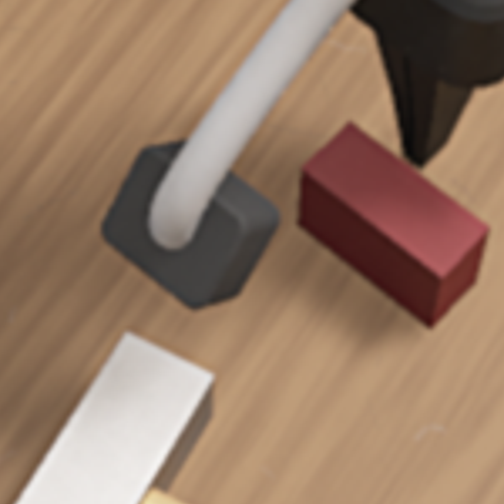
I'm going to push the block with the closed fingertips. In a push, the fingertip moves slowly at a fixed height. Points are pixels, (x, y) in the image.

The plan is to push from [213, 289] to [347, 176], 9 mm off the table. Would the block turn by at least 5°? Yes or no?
Yes
